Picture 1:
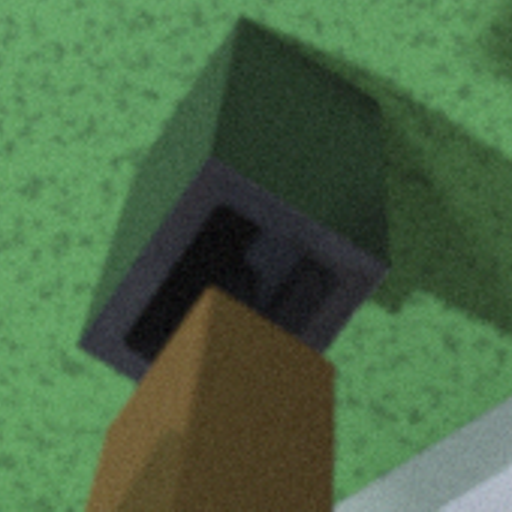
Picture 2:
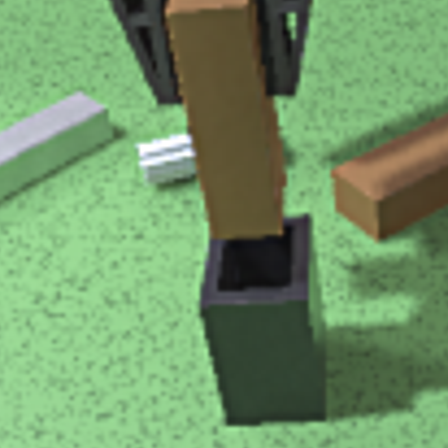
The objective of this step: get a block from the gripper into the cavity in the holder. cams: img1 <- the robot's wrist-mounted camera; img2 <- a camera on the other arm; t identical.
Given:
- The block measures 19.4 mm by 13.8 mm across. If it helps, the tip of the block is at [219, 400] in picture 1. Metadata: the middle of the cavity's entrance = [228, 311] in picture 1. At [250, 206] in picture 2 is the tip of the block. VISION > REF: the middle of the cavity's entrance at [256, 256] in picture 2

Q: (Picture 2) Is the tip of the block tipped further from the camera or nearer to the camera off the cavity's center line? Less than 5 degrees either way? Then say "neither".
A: neither
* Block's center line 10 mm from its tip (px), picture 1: [205, 486]
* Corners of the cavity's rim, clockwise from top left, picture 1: [219, 199], [343, 277], [237, 417], [118, 343]
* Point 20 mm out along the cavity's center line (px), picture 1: [206, 462]
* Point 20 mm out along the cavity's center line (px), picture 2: [243, 176]
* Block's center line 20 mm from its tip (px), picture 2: [235, 120]
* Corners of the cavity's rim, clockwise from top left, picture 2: [225, 227], [295, 223], [291, 287], [216, 292]
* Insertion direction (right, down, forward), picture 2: [0.08, 0.78, 0.62]
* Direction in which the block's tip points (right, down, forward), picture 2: [0.09, 0.78, 0.62]
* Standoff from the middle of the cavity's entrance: 13 mm
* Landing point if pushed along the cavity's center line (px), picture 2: [258, 255]
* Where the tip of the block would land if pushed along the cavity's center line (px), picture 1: [232, 311]

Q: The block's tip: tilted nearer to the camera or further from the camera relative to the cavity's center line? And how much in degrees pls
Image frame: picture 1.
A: 0 degrees
